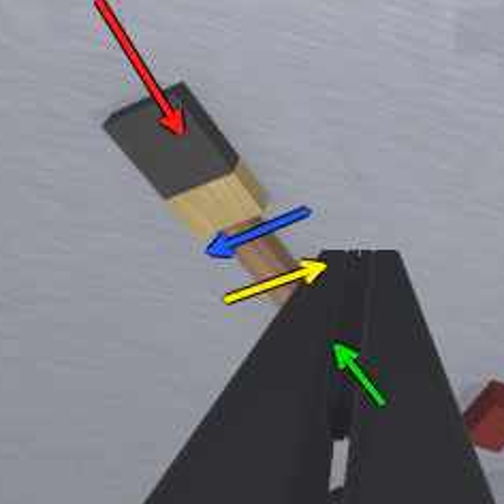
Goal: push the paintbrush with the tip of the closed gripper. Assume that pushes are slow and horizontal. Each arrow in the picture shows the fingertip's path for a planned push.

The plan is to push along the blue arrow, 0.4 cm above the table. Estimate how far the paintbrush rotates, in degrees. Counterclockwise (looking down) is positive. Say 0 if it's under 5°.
-27
